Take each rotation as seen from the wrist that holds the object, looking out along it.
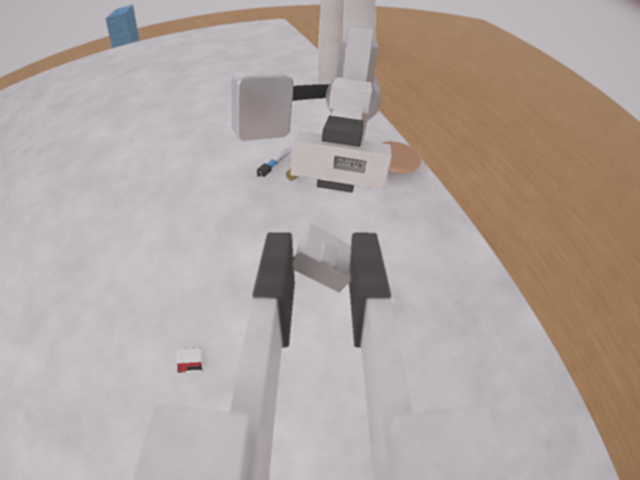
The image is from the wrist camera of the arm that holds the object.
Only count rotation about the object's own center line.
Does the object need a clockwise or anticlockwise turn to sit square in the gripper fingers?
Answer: Anticlockwise
